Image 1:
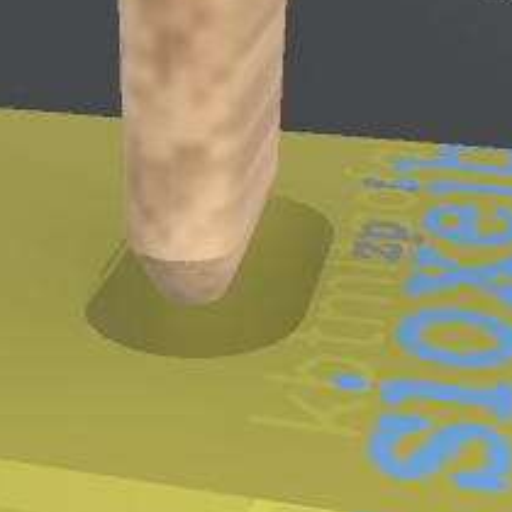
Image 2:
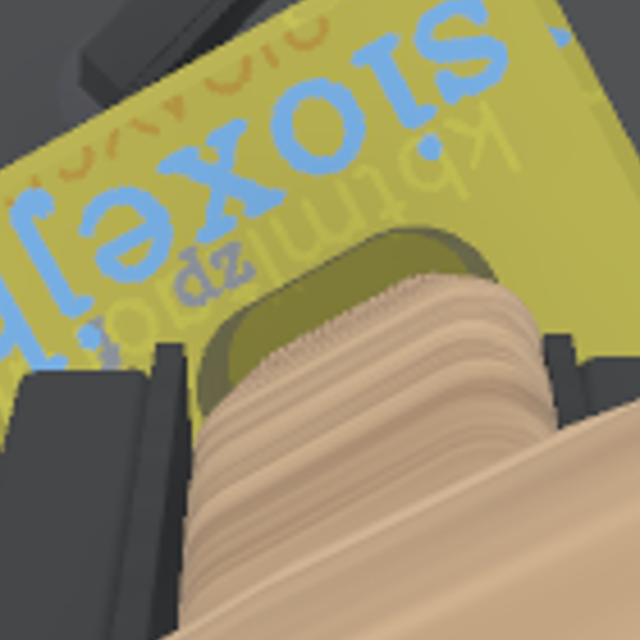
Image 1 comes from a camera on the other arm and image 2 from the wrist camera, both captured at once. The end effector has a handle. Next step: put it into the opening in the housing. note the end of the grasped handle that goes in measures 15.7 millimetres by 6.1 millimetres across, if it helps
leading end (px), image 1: [204, 266]
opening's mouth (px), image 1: [215, 264]
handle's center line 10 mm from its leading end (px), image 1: [207, 90]
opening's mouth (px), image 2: [351, 353]
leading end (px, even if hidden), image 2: [363, 353]
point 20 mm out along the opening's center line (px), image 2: [349, 367]
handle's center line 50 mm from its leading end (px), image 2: [365, 399]
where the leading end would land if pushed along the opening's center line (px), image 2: [363, 353]
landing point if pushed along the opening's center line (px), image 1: [204, 269]
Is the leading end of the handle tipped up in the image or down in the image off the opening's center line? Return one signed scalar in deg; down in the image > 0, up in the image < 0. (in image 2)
0
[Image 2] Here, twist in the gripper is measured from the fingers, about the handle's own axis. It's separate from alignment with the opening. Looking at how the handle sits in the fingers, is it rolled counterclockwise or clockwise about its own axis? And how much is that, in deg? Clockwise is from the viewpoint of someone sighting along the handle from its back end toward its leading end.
counterclockwise, 27 deg
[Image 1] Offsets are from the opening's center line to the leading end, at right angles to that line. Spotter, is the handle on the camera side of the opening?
Yes
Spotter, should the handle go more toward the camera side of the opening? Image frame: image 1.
No
